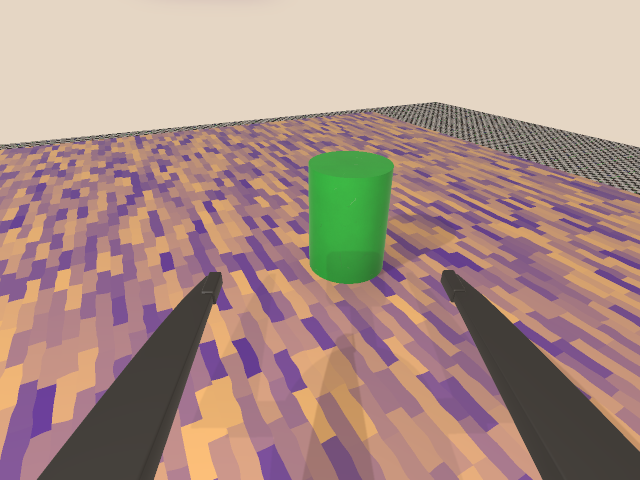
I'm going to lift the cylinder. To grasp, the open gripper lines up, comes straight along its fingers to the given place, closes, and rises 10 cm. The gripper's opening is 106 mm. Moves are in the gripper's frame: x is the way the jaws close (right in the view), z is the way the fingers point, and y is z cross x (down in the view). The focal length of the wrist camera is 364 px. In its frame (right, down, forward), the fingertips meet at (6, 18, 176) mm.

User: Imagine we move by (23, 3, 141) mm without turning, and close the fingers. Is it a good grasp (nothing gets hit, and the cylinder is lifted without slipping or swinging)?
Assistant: Yes

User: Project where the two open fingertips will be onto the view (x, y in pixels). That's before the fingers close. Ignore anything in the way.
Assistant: (286, 177) and (415, 177)

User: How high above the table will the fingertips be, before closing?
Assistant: 81 mm

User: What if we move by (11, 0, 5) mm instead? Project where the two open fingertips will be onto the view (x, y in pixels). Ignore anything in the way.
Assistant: (246, 271) and (458, 270)

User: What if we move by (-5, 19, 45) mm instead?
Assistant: (233, 260) and (405, 258)
